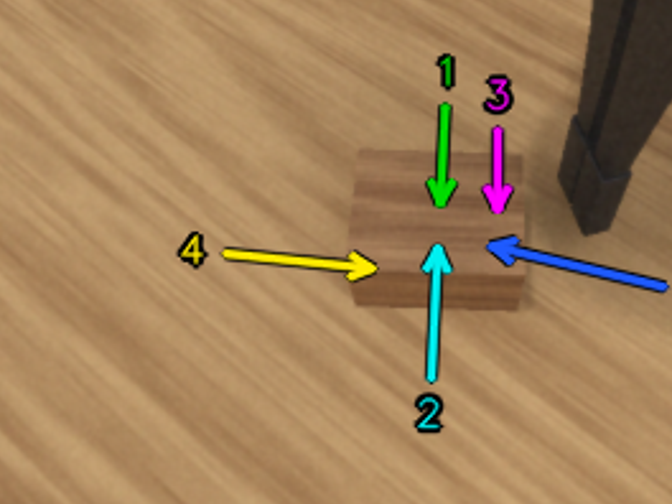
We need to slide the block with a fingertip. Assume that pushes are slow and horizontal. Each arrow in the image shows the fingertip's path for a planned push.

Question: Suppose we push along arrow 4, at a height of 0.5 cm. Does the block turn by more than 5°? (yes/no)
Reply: yes
